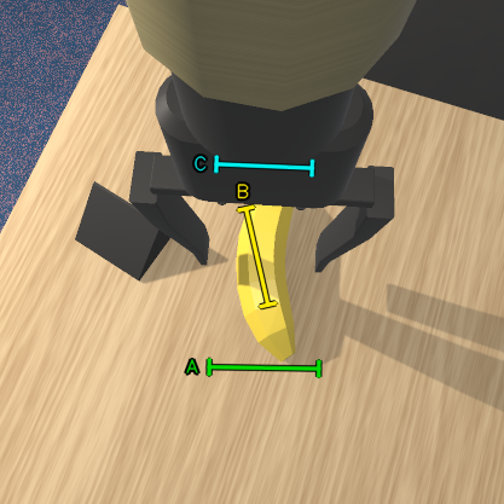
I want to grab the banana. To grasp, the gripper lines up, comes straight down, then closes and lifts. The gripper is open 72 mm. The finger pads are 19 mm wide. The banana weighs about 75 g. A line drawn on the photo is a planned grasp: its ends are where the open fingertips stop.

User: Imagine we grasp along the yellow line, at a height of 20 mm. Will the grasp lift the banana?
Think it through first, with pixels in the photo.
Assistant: Open fingertips: [246, 208] and [268, 304]
Way in: a finger hits the banana at [258, 304].
Answer: No
